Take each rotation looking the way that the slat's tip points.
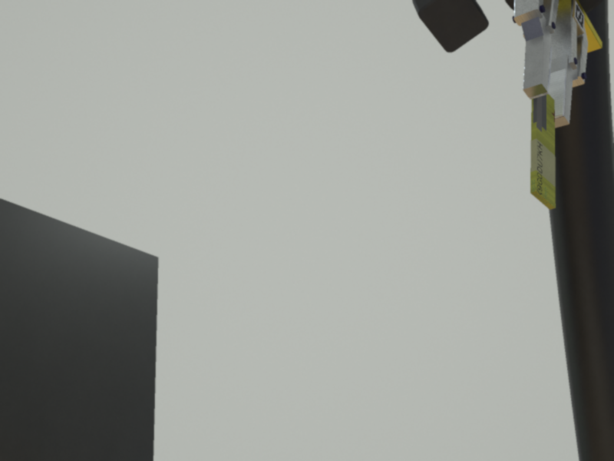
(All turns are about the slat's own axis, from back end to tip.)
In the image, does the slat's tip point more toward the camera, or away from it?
toward

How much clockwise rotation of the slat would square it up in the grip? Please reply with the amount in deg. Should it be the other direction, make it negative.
-8
